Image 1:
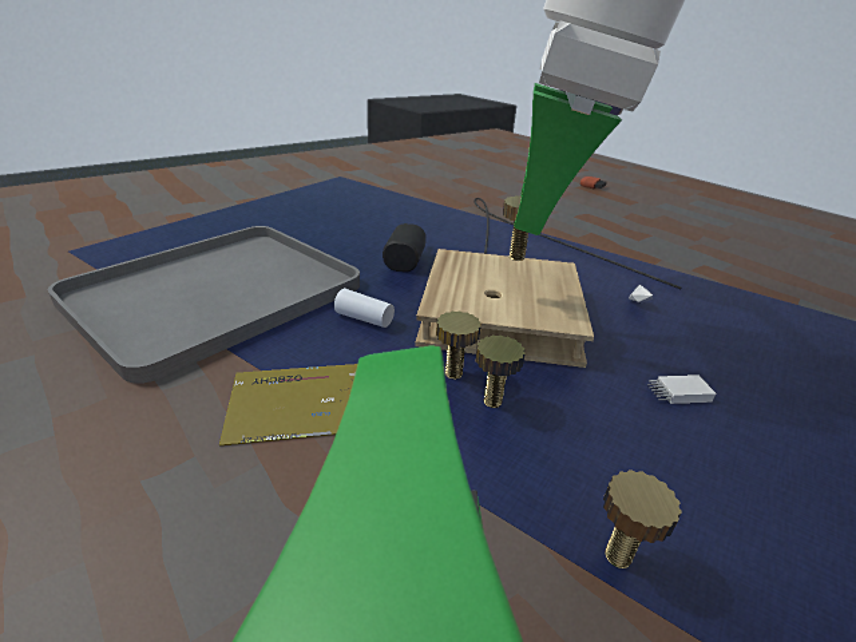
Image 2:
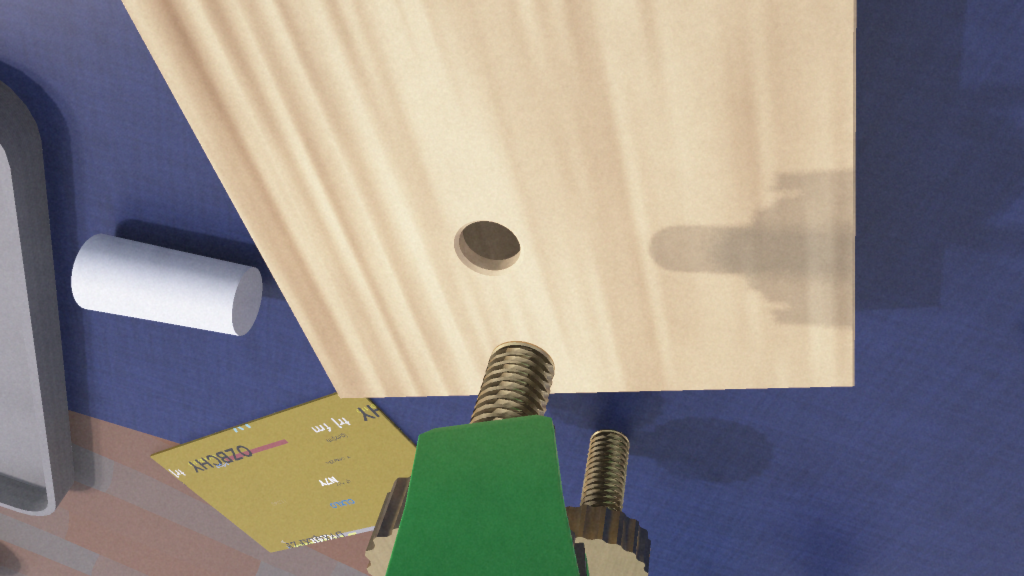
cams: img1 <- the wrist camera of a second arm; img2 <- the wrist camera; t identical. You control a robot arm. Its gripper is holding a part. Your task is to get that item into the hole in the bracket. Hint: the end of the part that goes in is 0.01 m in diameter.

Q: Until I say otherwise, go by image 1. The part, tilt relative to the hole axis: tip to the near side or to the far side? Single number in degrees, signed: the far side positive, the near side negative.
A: 1
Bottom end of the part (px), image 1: x=517, y=257
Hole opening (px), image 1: x=493, y=293
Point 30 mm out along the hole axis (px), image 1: x=499, y=251
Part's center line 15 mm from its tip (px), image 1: x=520, y=235
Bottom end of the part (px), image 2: x=522, y=362
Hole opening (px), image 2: x=488, y=248
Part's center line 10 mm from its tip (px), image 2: x=508, y=415
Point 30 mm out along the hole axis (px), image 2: x=445, y=375
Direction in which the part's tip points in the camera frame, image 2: [0.21, -0.67, 0.71]
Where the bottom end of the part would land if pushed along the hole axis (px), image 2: x=552, y=246
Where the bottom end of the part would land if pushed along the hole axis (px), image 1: x=510, y=296
